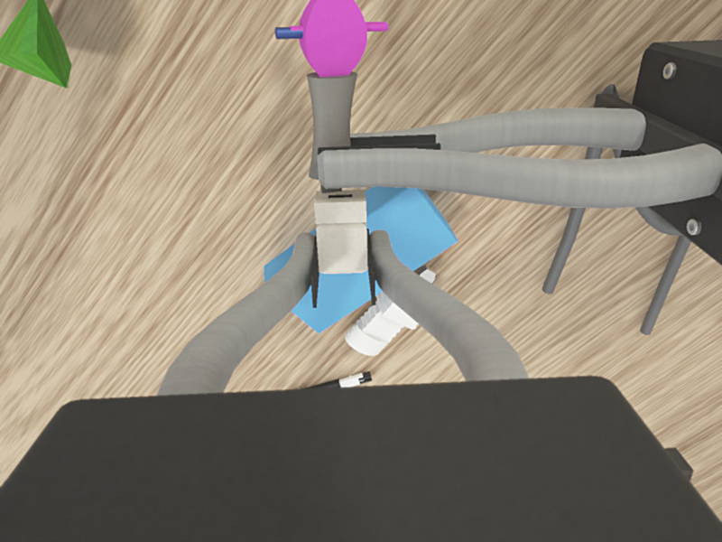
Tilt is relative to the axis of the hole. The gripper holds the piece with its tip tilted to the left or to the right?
The tip is tilted to the left.

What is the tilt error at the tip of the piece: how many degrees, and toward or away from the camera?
8° away from the camera

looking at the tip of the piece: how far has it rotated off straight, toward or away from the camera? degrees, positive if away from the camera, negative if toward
+8°

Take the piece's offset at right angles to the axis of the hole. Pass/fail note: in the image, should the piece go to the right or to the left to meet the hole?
To the right

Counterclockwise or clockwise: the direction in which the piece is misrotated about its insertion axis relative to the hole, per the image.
counterclockwise

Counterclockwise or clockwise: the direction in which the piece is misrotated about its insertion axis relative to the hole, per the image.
counterclockwise

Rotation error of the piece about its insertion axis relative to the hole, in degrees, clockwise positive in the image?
-19

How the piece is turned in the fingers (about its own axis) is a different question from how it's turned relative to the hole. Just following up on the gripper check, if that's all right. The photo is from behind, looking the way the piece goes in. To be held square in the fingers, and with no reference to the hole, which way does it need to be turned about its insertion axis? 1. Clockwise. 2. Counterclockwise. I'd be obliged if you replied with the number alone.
1
